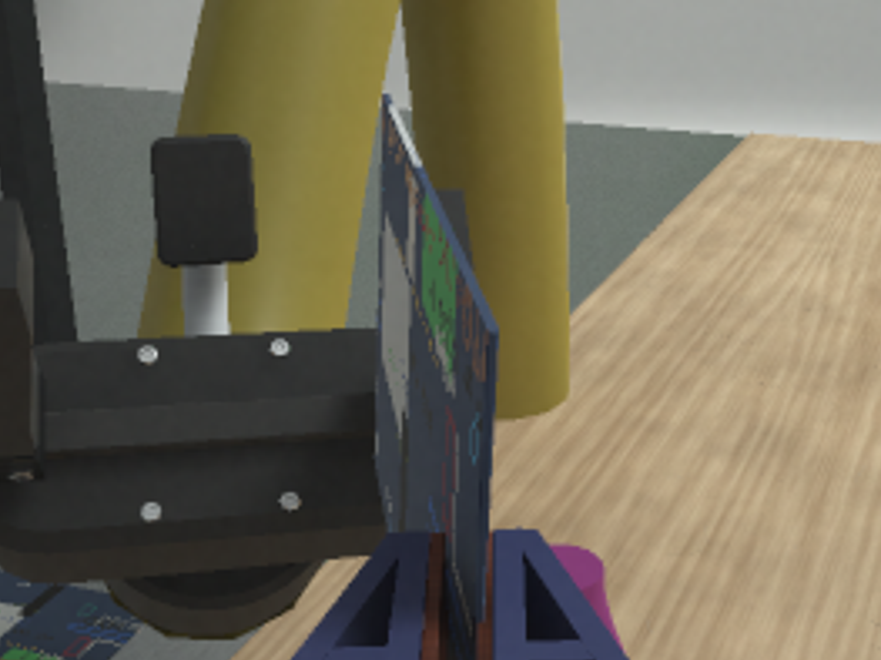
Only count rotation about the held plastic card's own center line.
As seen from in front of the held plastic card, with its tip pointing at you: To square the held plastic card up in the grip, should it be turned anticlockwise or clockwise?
clockwise

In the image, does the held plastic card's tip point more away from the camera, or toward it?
away
